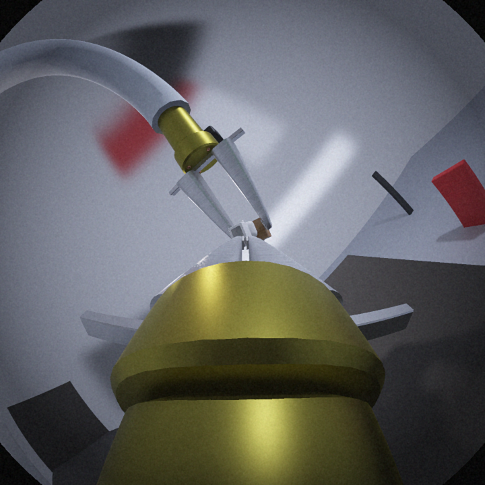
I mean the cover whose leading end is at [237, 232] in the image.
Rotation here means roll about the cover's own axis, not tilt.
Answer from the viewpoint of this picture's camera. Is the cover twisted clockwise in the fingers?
Yes
